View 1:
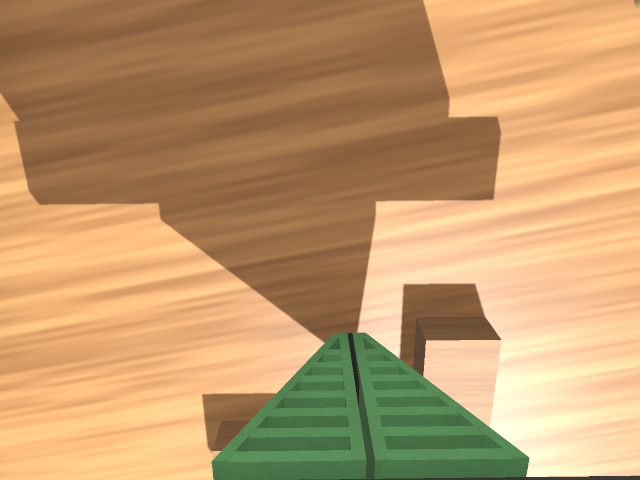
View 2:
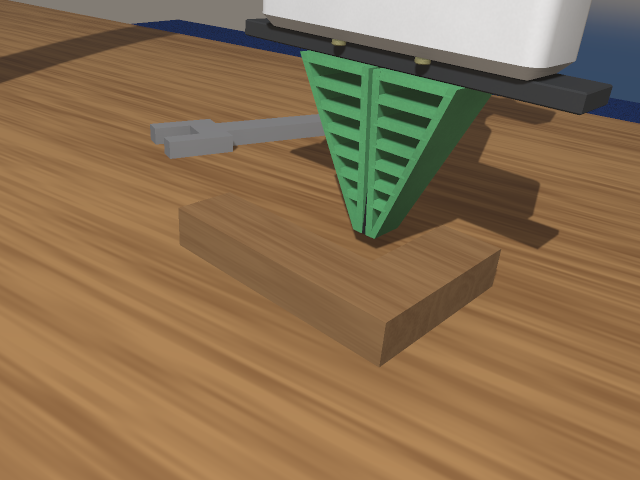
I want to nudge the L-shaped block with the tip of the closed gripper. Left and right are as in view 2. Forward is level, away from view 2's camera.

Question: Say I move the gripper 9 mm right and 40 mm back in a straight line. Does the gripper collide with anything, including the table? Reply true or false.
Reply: true
